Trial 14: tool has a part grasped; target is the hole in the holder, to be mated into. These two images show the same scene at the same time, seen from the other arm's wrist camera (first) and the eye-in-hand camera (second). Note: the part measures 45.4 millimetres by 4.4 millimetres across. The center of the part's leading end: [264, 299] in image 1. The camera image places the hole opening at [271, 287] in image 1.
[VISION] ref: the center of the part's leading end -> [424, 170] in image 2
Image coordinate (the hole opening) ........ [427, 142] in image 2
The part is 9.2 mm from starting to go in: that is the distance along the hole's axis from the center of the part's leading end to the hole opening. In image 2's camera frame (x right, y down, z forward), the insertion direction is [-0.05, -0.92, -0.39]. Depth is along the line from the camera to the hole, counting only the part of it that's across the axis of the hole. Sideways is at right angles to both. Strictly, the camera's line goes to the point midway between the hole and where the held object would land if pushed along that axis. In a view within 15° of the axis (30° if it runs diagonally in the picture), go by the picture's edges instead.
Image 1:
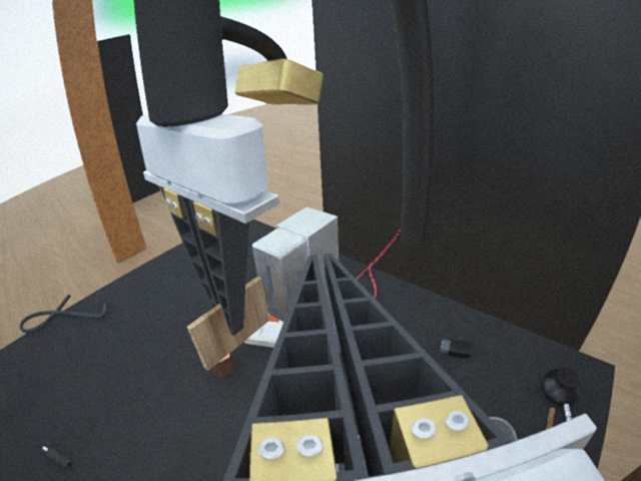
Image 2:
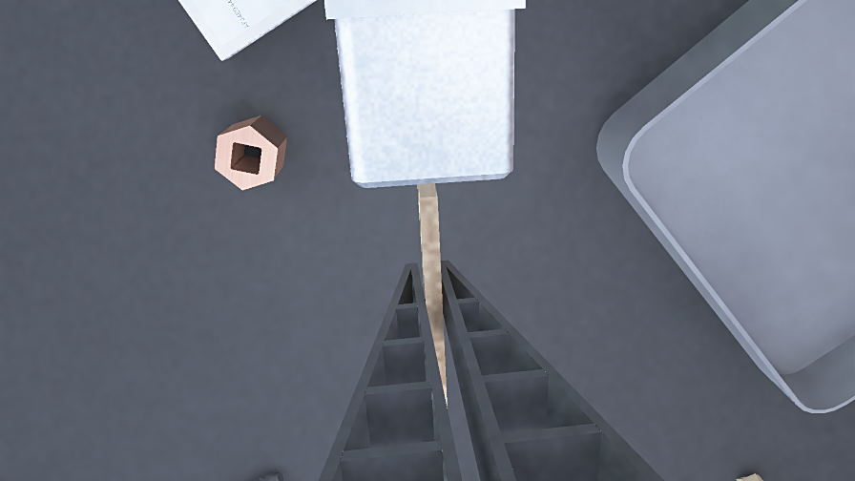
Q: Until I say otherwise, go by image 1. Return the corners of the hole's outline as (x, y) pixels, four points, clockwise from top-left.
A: [265, 264], [269, 266], [277, 309], [273, 307]
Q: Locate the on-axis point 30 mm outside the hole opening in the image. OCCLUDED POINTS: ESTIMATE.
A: [245, 307]
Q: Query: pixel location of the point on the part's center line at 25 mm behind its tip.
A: [242, 316]
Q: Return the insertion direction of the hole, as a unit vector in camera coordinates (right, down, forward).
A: [0.61, -0.45, 0.66]
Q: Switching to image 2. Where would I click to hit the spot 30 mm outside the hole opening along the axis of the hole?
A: [433, 248]
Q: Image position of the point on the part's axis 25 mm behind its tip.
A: [429, 253]
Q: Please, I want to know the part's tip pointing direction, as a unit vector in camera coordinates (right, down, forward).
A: [-0.05, -0.92, -0.39]
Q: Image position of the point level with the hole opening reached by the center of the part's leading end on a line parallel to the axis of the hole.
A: [423, 137]
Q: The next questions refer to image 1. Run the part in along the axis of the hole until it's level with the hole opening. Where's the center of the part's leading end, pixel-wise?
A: [271, 293]
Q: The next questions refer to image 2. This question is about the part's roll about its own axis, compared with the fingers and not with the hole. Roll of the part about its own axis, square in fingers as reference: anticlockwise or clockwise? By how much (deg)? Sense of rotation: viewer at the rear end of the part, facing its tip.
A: 3° anticlockwise
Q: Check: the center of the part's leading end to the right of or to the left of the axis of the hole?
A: left
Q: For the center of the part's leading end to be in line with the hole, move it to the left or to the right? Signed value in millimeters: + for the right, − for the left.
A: 1.1
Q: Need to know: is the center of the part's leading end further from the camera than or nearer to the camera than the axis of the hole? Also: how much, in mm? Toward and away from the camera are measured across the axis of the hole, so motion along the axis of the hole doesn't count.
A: 6.4 mm further
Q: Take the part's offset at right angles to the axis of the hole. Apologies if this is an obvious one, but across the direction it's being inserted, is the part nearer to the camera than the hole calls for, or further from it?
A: further
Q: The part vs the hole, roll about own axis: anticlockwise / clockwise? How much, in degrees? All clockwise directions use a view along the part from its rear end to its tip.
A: 1° anticlockwise
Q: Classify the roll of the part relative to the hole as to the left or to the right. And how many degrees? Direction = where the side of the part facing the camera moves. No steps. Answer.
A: 1° left
